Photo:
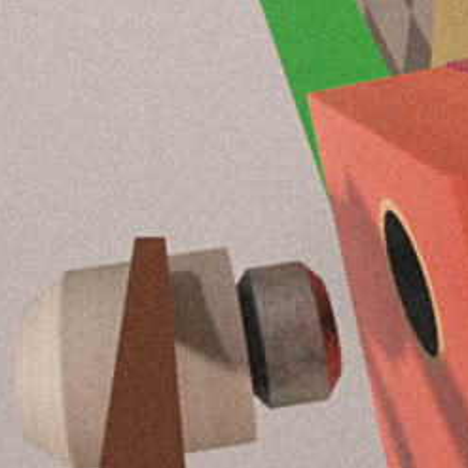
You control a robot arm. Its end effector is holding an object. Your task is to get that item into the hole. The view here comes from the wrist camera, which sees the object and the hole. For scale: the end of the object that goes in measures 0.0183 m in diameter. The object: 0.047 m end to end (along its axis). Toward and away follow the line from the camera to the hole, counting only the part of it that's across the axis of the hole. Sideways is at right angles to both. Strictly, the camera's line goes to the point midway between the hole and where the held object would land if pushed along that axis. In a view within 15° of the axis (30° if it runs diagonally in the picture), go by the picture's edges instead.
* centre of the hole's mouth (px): (409, 280)
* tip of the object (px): (329, 324)
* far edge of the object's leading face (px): (323, 325)
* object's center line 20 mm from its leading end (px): (201, 344)
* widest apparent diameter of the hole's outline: 155 px
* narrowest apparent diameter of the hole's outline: 31 px
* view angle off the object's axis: 81°
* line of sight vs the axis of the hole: 76°
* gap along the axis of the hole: 11.1 mm
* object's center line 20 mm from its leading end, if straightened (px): (202, 353)
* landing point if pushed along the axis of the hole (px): (399, 309)
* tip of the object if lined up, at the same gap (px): (334, 296)
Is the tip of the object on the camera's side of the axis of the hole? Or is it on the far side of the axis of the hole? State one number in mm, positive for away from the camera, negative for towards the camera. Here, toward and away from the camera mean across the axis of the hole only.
12.0
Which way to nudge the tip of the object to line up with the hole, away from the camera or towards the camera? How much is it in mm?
12.0 mm towards
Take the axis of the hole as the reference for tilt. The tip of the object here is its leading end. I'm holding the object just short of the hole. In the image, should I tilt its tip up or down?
Up
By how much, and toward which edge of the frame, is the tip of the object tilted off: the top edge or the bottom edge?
3° toward the bottom edge
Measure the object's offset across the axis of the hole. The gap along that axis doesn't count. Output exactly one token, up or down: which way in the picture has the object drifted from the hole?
down
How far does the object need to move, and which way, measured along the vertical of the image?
3.3 mm toward the top
